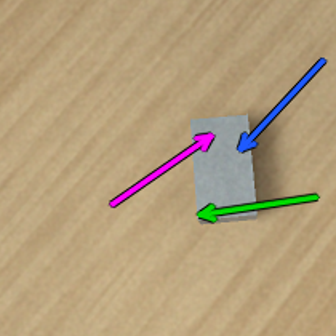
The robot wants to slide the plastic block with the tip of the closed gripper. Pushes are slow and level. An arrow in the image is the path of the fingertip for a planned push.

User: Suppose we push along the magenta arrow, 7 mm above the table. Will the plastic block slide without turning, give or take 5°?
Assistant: No

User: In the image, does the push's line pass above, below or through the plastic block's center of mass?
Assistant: Above it

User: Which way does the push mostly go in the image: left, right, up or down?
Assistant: right

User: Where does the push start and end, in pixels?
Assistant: From [112, 204] to [210, 136]
